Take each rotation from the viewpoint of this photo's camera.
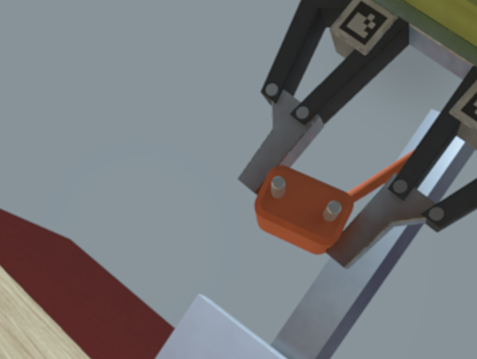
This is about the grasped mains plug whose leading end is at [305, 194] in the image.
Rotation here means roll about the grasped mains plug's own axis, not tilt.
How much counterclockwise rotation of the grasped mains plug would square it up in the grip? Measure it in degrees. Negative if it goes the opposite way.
-16

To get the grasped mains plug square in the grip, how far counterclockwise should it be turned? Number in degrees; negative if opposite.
-16
